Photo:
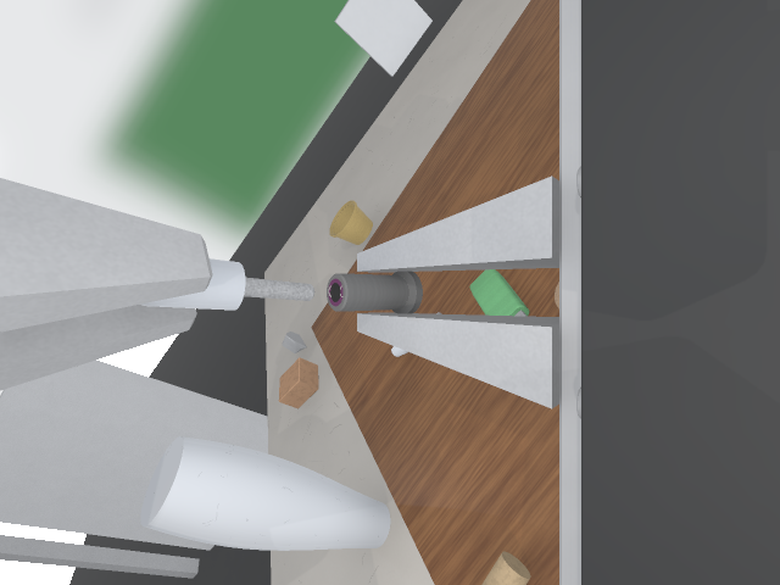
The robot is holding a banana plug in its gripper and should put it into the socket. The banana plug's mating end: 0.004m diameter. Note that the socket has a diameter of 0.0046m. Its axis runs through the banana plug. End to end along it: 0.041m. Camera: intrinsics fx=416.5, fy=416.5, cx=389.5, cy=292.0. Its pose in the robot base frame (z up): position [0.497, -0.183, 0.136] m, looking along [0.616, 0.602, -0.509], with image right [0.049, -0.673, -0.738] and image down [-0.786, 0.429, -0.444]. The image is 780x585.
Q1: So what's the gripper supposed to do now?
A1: Tilt the banana plug's tail end 4° toward the bottom of the picture and 2° away from the viewer, pivoting on its tip. Move the banana plug 3.4 mm toward the viewer. Then guide it straight in.

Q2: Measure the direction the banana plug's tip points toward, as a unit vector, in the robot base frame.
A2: [0.39, -0.06, -0.92]

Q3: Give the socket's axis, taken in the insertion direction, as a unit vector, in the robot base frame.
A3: [0.43, -0.13, -0.89]

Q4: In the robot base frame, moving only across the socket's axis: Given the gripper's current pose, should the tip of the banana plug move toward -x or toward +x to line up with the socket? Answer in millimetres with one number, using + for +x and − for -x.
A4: -1.4

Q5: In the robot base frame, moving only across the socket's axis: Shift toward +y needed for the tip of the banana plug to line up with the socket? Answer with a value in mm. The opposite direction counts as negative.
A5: -3.0
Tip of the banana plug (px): (311, 292)
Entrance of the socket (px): (335, 292)
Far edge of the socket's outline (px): (330, 292)
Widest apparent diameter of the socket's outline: 19 px
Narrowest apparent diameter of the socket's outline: 10 px
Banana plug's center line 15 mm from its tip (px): (249, 287)
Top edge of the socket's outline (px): (335, 282)
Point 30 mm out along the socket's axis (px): (200, 292)
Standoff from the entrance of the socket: 4.5 mm
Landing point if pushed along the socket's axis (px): (328, 292)
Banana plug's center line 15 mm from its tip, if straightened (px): (248, 292)
